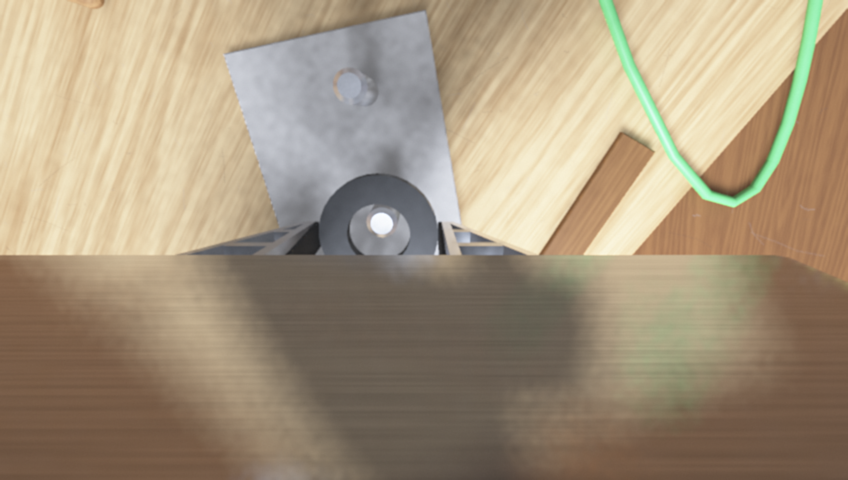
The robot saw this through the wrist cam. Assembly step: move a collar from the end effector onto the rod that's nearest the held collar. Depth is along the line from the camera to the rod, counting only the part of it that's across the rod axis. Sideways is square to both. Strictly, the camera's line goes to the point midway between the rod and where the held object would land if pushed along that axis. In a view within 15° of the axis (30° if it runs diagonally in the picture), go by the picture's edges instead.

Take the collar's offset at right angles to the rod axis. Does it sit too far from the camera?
Yes.
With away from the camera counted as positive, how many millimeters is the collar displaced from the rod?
0.8 mm
